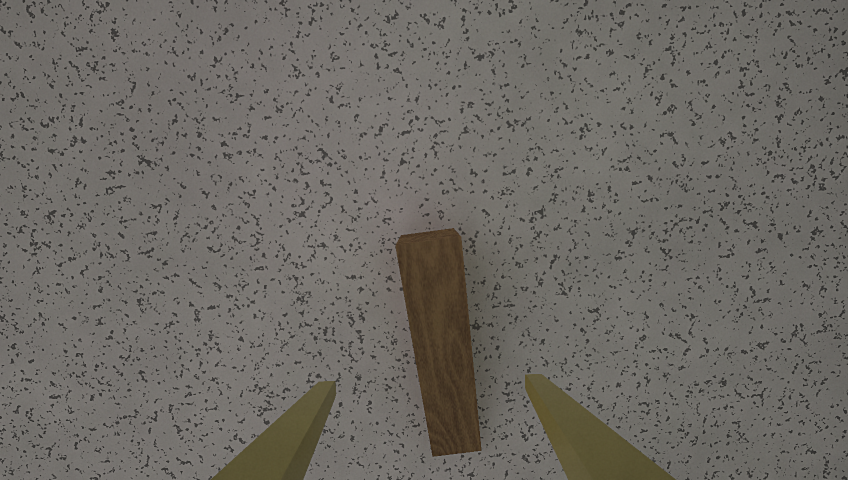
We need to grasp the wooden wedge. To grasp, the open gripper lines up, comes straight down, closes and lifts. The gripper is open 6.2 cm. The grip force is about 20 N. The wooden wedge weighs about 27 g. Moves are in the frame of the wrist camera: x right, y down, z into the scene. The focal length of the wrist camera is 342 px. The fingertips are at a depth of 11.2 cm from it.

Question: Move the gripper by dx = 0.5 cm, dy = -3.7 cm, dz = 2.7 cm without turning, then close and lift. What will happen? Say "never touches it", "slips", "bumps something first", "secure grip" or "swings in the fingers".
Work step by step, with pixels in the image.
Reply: Open fingertips: (365, 267) and (517, 261)
Their height above the table: 1.5 cm
Way in: clear.
The fingers overlap it by 1.4 cm from their tips.
Width at the pads: 2.3 cm
Once gripped, the pads press on it head-on.
Weight: about 27 g
Center of mass: (439, 323), 2.7 cm horizontally from the middle of where it's gripped
The pads can hold that.
Answer: secure grip
